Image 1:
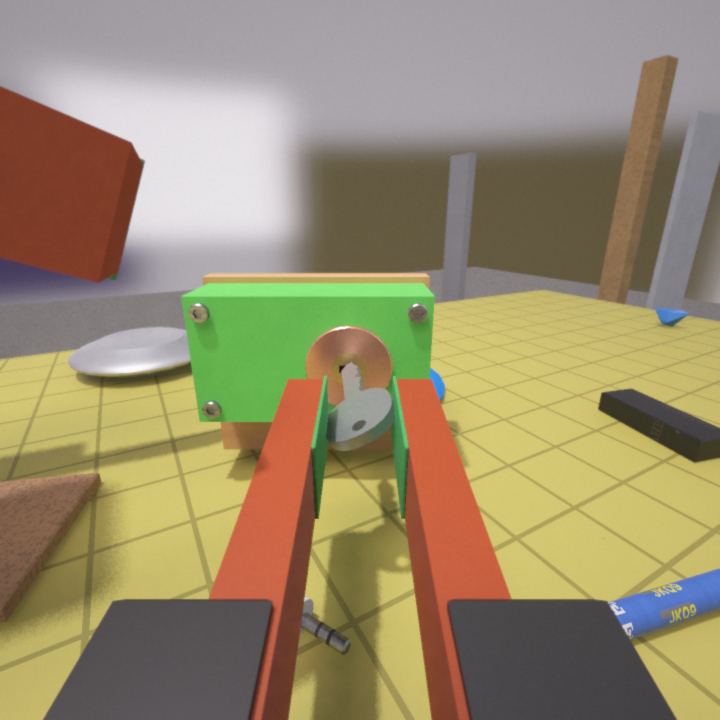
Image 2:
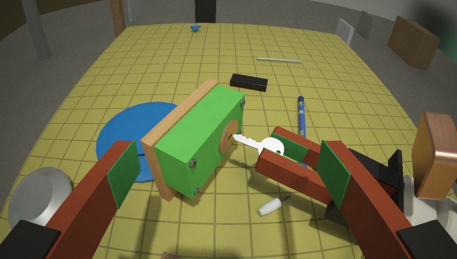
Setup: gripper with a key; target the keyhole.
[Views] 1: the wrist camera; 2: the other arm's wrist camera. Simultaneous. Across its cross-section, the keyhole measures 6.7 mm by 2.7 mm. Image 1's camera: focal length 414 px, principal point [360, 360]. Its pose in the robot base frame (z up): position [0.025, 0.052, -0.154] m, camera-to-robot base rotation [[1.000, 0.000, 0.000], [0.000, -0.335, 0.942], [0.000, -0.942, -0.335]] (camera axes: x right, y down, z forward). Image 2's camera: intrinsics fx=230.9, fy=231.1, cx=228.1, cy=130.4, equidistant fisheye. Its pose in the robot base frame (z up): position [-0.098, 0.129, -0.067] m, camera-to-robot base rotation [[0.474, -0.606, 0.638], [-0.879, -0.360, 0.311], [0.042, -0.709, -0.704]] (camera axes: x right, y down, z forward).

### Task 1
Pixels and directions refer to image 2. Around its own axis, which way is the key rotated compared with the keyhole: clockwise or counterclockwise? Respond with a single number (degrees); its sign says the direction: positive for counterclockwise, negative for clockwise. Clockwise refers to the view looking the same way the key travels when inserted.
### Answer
+27.4
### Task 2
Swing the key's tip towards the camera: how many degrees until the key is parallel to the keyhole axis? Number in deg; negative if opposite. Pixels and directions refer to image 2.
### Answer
-6.7
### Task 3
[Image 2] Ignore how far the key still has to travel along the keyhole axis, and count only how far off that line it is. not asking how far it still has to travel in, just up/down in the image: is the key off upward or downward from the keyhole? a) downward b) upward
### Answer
b
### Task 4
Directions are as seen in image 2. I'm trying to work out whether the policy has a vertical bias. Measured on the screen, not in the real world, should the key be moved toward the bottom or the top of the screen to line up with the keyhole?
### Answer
Bottom
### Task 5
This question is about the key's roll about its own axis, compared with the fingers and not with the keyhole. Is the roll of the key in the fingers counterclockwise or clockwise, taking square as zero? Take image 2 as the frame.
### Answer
Counterclockwise
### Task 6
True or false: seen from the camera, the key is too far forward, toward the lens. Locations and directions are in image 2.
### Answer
True
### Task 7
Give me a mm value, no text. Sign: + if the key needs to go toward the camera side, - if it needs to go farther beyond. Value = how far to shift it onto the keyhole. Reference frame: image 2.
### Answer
-1.2
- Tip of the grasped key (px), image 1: [350, 365]
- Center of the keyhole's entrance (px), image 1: [348, 369]
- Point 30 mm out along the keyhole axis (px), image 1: [345, 407]
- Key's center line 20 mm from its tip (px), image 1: [355, 394]
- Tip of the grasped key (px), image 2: [233, 135]
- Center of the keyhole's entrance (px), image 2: [229, 136]
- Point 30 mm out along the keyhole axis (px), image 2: [263, 150]
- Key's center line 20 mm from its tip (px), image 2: [256, 144]
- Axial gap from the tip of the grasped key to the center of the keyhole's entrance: 2.8 mm
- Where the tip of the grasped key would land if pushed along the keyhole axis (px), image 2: [230, 134]
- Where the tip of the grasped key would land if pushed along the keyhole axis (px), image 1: [351, 363]
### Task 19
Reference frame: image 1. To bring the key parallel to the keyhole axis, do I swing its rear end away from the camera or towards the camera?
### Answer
Towards
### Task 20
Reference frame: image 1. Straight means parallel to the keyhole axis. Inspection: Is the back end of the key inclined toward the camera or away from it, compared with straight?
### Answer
The back end is inclined 4.0° away from the camera.
